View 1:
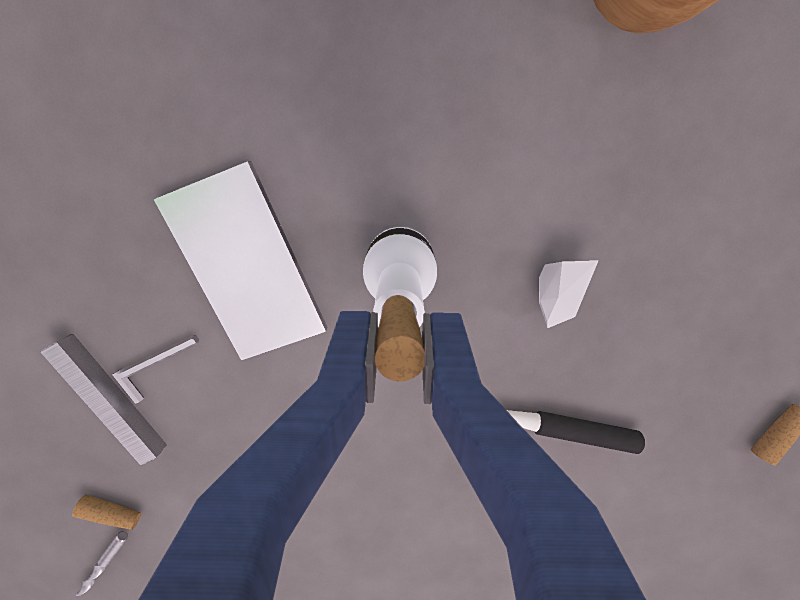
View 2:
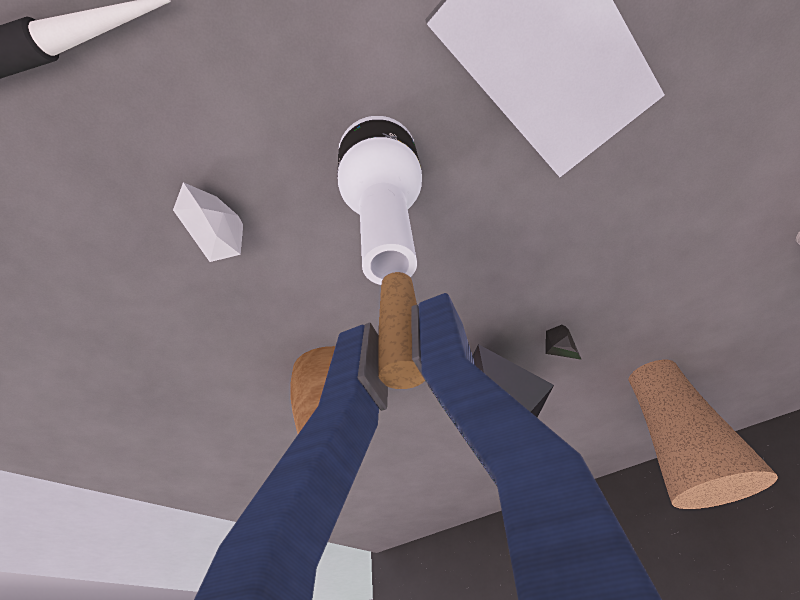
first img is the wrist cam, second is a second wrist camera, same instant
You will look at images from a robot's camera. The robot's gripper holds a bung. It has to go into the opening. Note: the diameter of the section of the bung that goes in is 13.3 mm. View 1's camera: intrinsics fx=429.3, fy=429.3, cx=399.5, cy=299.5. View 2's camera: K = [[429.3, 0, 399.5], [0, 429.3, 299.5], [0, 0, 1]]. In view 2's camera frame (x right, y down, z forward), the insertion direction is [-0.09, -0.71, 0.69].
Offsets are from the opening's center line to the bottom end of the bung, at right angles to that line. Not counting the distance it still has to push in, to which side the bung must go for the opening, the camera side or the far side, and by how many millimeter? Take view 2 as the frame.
To the camera side, 3.5 mm.

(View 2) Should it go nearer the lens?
Yes

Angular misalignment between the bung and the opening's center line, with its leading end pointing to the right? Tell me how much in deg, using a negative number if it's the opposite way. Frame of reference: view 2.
2

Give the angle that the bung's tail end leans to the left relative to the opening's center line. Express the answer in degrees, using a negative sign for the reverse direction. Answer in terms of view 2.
2

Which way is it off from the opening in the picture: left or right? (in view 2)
Right

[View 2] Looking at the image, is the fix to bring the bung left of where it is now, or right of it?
The fix is to bring it left.

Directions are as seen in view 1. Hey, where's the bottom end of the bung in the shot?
[397, 309]

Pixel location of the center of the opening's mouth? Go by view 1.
[398, 313]

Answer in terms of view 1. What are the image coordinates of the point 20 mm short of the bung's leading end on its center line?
[399, 332]

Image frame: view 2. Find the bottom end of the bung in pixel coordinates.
[396, 283]

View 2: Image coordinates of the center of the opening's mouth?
[389, 265]

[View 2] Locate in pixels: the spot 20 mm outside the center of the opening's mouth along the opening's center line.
[394, 307]

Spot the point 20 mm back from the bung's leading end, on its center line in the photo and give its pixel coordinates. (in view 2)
[400, 327]

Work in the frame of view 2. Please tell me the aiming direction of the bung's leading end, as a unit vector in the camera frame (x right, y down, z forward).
[-0.06, -0.72, 0.69]

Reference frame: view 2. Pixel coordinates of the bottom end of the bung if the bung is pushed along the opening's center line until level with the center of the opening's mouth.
[395, 272]

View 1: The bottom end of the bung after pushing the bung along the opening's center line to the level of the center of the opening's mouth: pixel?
[398, 303]
